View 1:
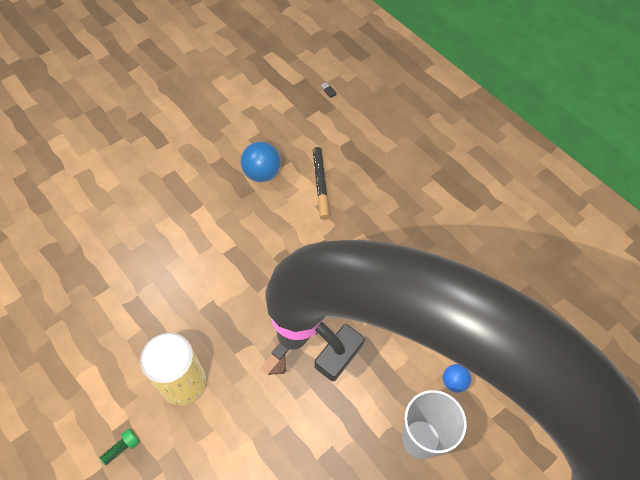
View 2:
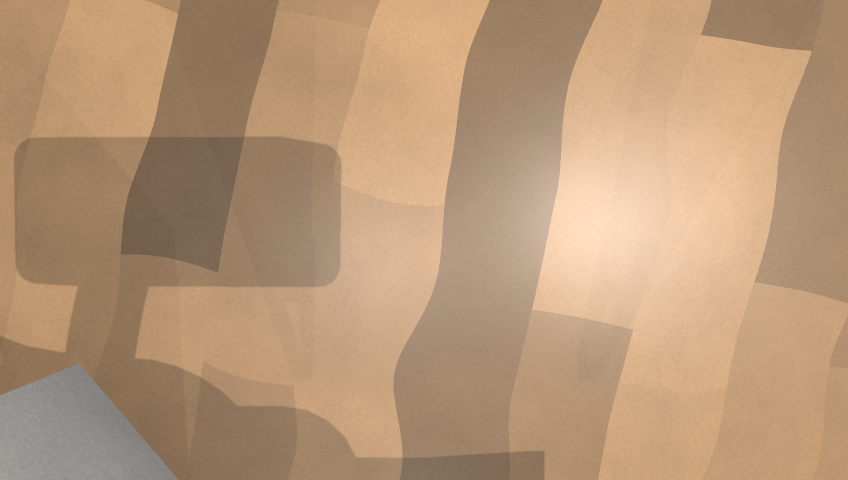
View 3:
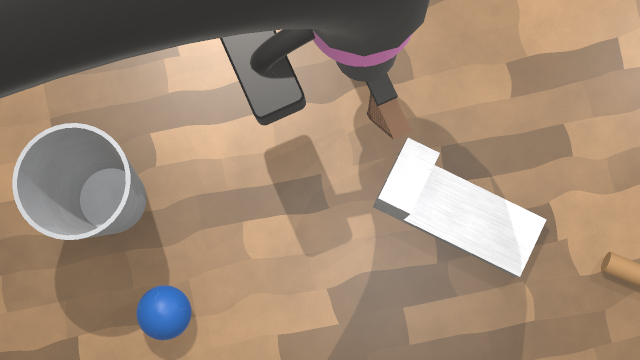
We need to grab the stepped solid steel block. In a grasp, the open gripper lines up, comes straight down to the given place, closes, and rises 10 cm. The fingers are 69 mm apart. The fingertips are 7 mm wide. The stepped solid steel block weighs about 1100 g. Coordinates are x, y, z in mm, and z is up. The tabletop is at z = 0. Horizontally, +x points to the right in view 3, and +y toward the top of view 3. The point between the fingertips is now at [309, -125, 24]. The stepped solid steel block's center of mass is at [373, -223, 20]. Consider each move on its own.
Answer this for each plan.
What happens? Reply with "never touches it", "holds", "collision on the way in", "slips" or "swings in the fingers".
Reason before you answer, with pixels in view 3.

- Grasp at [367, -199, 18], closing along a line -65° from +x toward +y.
Open fingertips: [409, 127] and [449, 210]
Their height above the table: 18 mm
Way in: clear.
The fingers overlap it by 45 mm from their tips.
They meet a corner or a slope.
That's too steep for friction to hold.
Answer: slips

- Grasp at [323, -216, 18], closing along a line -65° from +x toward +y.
Open fingertips: [350, 149] and [389, 233]
Their height above the table: 18 mm
Way in: clear.
The fingers overlap it by 45 mm from their tips.
They meet a corner or a slope.
That's too steep for friction to hold.
Answer: slips

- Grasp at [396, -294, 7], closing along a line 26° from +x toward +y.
Open fingertips: [427, 317] and [508, 276]
Their height above the table: 7 mm
Way in: a finger hits the stepped solid steel block at [510, 272].
Answer: collision on the way in
